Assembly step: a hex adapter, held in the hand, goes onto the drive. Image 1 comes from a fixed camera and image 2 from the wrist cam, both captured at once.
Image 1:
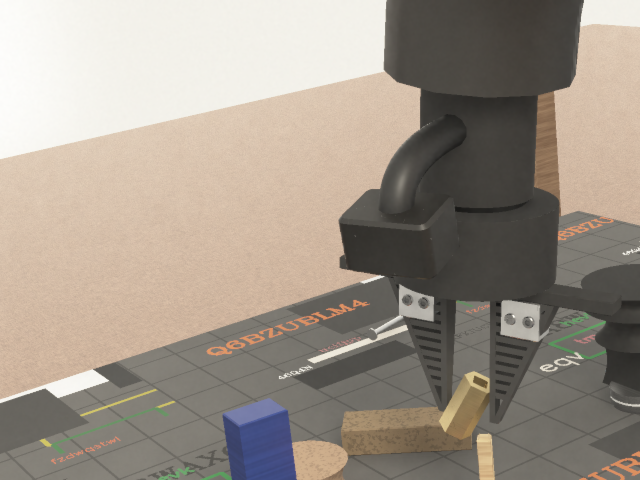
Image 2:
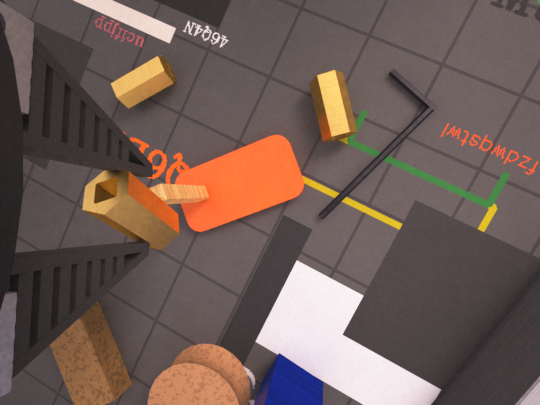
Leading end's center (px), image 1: (454, 428)
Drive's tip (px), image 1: (483, 435)
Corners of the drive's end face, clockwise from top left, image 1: (478, 433), (489, 433), (489, 438), (477, 438)
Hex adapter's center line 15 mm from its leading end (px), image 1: (468, 403)
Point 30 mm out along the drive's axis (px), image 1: (478, 374)
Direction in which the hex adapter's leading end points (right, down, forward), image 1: [-0.38, 0.82, 0.43]
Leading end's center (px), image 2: (161, 230)
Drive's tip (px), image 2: (154, 194)
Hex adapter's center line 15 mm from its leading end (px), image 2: (134, 210)
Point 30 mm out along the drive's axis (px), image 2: (92, 195)
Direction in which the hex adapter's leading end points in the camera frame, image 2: [0.25, 0.47, 0.85]
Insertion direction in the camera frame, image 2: [0.18, -0.03, 0.98]
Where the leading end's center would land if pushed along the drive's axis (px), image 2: (167, 228)
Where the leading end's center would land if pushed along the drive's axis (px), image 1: (455, 436)
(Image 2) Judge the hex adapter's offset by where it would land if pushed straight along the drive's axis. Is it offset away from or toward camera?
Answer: Toward
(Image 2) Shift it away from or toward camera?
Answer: Away
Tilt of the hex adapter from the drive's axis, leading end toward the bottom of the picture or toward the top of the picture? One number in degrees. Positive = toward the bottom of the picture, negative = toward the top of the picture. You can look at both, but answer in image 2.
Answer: 30
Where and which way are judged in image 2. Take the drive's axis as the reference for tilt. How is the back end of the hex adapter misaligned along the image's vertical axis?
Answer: Tilted up
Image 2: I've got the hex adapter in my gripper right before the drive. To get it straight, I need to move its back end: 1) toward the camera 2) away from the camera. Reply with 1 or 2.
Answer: 1
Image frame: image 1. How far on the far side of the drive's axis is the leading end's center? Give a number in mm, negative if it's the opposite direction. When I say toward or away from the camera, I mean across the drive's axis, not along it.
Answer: 1.2
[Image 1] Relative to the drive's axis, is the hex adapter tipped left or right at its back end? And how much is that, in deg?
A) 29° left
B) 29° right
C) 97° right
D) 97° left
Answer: B
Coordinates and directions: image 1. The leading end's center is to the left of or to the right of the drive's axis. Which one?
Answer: Left
